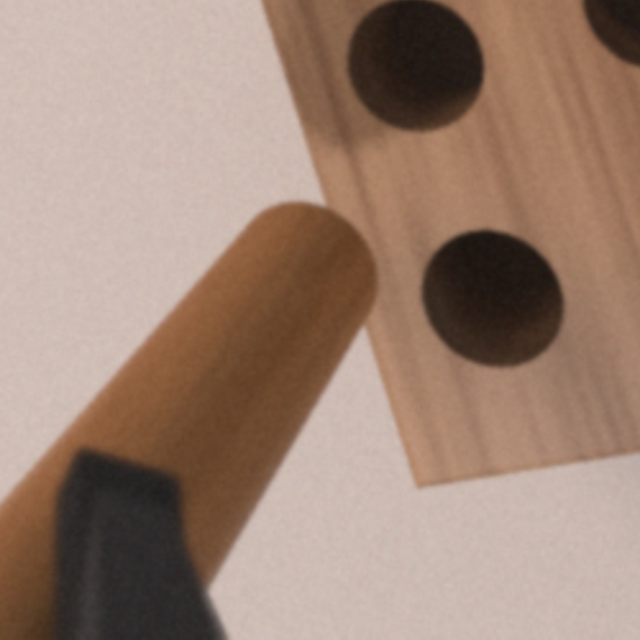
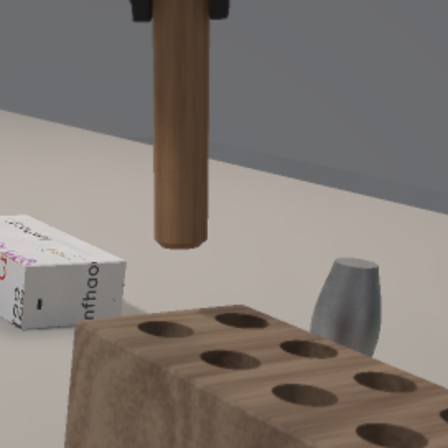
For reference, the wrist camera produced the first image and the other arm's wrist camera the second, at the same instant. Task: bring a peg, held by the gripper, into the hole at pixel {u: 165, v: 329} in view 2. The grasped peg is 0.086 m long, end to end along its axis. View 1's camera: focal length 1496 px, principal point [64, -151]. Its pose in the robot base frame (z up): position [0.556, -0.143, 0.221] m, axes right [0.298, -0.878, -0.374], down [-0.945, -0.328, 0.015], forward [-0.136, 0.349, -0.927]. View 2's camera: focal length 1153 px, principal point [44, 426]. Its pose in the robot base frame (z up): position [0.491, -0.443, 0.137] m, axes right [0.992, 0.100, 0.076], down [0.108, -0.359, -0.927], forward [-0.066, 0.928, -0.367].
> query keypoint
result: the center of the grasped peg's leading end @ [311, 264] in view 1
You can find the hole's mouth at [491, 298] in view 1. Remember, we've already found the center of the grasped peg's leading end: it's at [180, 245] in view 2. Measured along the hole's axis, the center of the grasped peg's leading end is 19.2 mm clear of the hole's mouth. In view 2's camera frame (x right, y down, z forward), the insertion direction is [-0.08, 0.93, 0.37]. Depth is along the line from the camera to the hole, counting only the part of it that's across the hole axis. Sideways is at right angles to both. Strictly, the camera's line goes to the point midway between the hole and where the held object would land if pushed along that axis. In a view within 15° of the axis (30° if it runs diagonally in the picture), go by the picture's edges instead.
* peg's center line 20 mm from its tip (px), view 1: [251, 346]
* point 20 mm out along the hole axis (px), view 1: [469, 358]
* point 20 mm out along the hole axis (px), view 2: [174, 256]
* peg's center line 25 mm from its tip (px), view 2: [180, 153]
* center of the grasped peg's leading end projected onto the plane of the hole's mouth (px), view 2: [172, 312]
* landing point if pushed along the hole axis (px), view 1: [348, 218]
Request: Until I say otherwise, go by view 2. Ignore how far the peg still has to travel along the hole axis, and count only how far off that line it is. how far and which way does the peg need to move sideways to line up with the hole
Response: 1 mm left
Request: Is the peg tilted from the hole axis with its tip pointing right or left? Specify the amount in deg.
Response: 7 deg right
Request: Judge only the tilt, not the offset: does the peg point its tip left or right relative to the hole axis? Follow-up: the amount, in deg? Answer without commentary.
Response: 7 deg right
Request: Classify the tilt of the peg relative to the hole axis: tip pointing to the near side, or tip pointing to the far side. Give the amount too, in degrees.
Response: 1 deg to the near side
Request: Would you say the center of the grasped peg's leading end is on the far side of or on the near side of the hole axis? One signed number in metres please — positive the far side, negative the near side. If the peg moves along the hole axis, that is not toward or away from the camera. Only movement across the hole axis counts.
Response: 0.017
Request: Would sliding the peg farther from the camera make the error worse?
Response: Yes
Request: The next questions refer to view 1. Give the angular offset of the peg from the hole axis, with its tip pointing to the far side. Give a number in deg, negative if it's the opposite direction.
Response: -7
